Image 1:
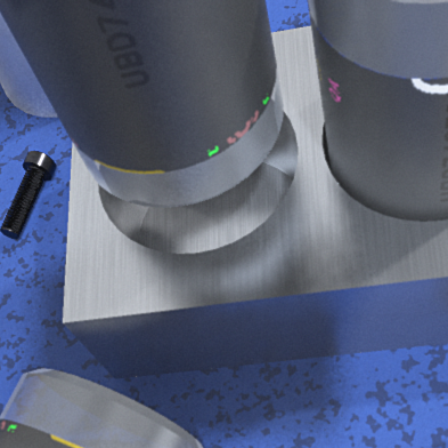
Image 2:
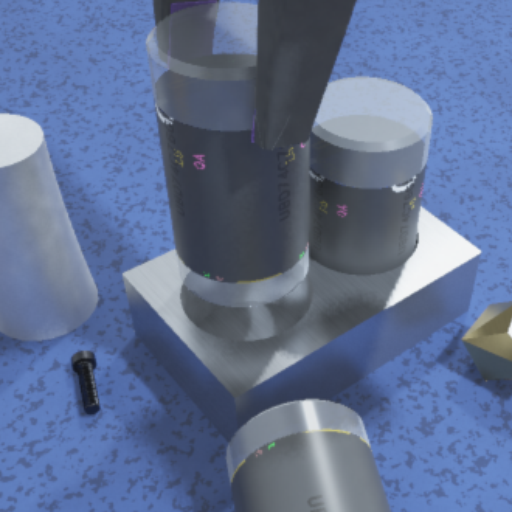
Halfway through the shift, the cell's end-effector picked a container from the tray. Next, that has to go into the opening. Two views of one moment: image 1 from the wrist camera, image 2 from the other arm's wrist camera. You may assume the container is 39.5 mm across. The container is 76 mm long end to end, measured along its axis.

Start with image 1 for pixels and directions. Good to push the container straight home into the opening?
Yes. It's lined up and straight, so slide it straight in.
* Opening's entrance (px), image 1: (195, 163)
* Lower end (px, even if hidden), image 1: (182, 127)
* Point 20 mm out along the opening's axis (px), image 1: (167, 92)
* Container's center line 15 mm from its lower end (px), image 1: (160, 66)
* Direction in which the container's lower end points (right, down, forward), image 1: [0.16, 0.36, 0.92]
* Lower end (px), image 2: (244, 267)
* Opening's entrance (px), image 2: (247, 291)
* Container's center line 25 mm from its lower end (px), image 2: (240, 201)
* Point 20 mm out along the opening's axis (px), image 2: (244, 244)
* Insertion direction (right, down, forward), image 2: [-0.07, 0.70, 0.71]
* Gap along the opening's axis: 10 mm
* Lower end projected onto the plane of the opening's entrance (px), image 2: (245, 290)
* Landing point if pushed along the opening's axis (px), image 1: (195, 160)
